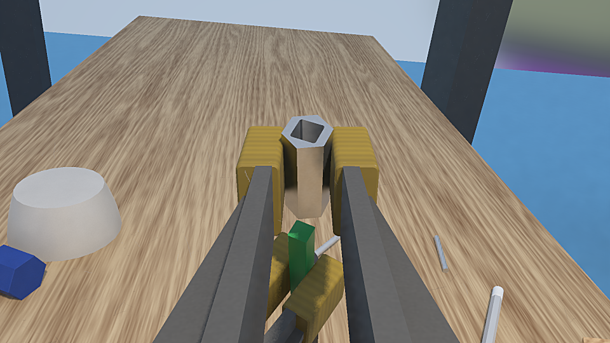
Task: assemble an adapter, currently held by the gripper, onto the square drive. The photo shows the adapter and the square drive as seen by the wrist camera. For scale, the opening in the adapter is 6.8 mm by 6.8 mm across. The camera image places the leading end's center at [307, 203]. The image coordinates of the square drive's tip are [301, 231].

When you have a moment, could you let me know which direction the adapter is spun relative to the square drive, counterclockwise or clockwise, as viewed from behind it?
Counterclockwise

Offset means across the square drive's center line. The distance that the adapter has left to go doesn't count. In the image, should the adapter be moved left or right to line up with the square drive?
Left

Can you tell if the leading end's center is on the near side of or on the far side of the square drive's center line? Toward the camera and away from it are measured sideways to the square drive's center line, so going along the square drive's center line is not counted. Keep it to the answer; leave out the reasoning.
Far side

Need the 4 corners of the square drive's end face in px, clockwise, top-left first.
[296, 219], [315, 227], [306, 243], [287, 235]

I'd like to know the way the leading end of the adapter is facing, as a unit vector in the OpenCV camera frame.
[0.00, 0.67, 0.74]

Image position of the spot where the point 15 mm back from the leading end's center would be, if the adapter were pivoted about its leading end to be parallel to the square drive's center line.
[307, 168]

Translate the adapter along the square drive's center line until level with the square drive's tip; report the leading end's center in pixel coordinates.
[307, 220]
